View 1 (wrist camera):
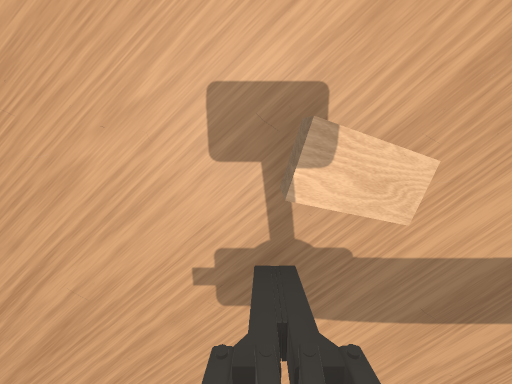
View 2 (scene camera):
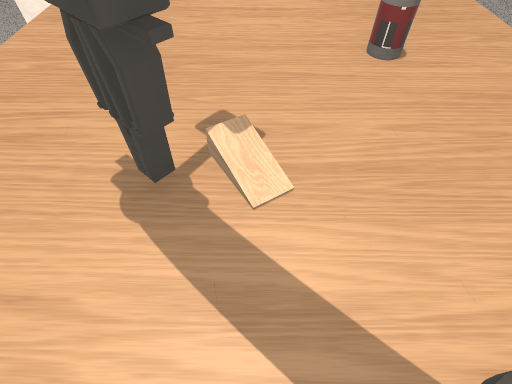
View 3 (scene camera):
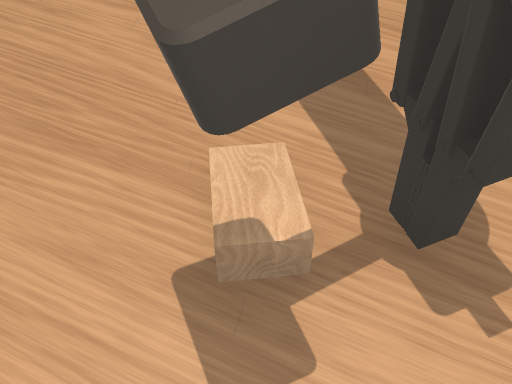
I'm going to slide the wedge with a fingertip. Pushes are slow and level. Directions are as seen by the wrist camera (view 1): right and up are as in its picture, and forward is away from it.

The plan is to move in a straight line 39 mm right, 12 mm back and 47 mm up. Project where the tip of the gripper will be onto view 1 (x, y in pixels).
(349, 201)

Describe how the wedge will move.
It slides, and turns counterclockwise by about 15° (seen from above).
